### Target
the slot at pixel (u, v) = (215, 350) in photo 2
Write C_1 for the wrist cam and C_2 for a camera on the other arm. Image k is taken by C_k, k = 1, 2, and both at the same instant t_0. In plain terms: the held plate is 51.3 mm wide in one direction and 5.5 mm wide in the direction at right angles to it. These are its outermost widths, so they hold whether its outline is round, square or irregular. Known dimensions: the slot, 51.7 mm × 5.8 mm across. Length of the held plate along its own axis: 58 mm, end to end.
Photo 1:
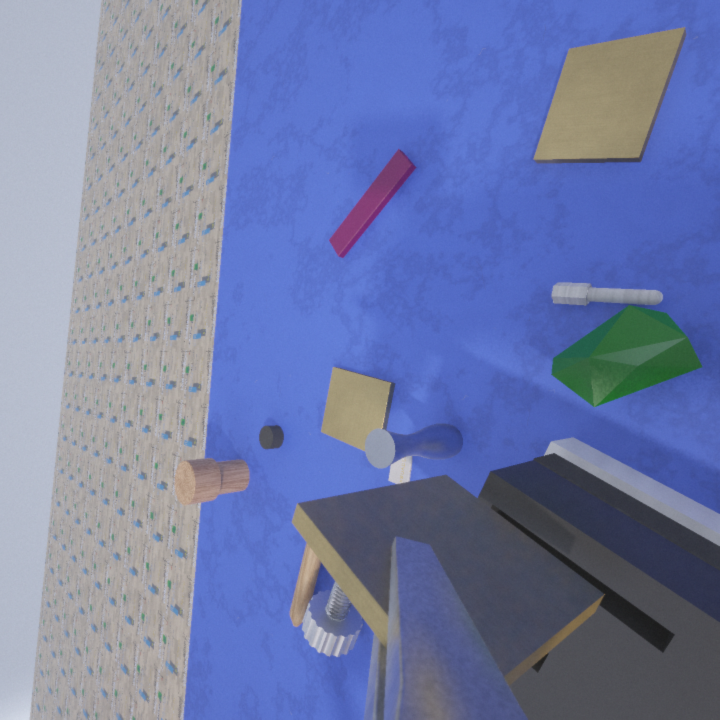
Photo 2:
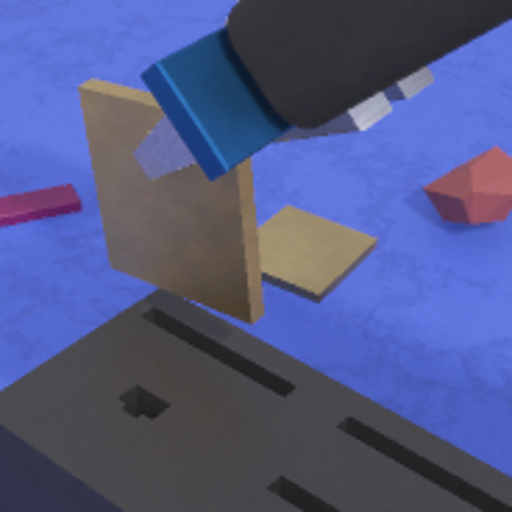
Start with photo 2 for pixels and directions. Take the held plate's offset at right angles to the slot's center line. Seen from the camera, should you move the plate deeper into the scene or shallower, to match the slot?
Shallower
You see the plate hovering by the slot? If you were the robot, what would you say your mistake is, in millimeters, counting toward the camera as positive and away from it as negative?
-12.2 mm
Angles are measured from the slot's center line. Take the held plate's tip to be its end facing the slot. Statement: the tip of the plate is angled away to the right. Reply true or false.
true
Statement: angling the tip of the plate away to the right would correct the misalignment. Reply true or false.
false
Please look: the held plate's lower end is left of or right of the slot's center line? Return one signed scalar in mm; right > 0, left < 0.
-9.0
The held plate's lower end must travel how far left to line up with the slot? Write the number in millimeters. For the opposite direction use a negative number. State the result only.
-9.0
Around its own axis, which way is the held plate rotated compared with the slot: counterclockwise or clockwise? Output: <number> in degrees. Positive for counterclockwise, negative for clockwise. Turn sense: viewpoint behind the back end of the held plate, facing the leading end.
1
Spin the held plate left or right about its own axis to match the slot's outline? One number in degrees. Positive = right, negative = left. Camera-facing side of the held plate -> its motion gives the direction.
-1
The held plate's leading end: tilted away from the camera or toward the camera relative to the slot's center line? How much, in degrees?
Toward, 1°
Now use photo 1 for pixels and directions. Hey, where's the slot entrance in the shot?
(566, 568)
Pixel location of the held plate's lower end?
(510, 533)
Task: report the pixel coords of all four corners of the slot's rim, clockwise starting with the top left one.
(492, 504), (675, 634), (663, 653), (485, 519)
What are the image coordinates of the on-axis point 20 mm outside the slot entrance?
(542, 591)
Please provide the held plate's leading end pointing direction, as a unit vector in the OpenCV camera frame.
[0.75, 0.06, 0.66]
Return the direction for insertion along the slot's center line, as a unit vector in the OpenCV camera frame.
[0.67, 0.08, 0.74]
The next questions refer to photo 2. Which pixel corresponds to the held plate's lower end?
(184, 290)
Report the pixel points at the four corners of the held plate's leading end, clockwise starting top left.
(110, 268), (123, 259), (264, 315), (251, 325)
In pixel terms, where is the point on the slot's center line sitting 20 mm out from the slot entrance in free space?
(217, 290)
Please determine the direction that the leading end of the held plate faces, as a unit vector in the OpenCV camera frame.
[0.08, 0.74, 0.67]
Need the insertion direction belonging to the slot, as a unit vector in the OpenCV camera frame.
[-0.04, 0.73, 0.68]
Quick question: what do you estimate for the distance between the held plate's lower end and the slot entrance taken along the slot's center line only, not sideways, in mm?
10.9 mm
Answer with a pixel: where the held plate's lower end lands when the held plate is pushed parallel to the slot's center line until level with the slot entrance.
(183, 321)
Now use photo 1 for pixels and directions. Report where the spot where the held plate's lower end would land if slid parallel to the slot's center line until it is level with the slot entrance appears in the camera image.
(524, 525)
